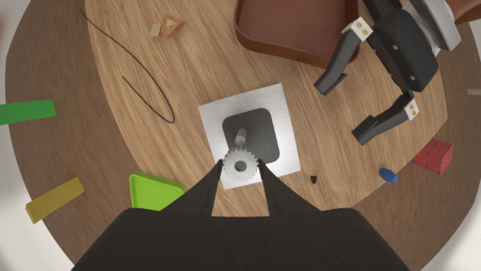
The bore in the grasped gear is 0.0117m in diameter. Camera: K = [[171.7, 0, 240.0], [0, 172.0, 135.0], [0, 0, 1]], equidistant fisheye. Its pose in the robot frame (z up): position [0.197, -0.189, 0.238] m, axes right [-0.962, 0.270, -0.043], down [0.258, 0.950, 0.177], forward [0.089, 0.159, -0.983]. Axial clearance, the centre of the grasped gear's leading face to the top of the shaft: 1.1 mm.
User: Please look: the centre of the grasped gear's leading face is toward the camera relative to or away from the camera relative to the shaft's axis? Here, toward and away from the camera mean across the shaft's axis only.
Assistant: away

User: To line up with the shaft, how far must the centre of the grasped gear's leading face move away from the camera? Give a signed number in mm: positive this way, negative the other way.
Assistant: -21

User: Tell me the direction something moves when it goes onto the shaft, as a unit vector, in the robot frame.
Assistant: [0.00, 0.00, -1.00]

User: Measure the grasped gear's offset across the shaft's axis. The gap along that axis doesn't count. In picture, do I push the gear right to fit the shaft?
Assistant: No

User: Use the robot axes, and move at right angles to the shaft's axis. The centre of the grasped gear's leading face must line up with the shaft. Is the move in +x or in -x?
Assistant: -x

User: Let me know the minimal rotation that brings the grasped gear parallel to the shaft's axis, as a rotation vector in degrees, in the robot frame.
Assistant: [3, 2, 0]

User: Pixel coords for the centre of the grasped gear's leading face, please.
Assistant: (240, 162)

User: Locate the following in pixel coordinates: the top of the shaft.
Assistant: (240, 141)

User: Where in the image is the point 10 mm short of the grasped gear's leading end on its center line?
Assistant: (240, 166)

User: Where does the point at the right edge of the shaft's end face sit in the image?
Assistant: (245, 141)

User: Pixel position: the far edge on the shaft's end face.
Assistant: (239, 146)

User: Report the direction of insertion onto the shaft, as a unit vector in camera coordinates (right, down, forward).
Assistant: [0.04, -0.18, 0.98]

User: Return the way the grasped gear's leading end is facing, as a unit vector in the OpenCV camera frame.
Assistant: [0.00, -0.21, 0.98]

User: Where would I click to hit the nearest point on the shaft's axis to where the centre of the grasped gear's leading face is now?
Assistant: (240, 141)

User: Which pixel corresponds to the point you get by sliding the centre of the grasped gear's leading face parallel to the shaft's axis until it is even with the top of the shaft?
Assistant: (240, 161)

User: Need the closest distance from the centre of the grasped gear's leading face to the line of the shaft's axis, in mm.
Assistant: 21 mm
